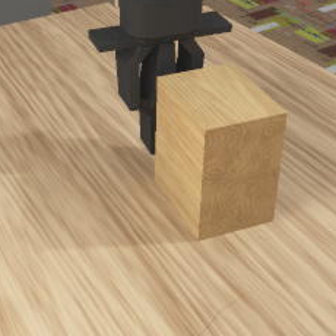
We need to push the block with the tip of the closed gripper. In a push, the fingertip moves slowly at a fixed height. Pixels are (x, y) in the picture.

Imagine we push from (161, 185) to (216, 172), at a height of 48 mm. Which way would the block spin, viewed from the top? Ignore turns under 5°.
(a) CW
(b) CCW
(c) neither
b
